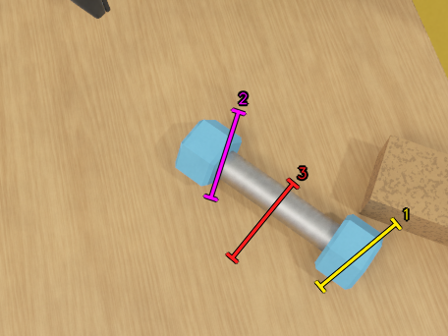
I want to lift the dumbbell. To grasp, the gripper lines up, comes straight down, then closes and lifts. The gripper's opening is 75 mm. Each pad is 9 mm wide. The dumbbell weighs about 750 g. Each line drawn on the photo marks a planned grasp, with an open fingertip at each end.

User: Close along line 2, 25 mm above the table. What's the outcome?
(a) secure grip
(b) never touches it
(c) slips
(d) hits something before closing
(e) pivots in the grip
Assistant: c
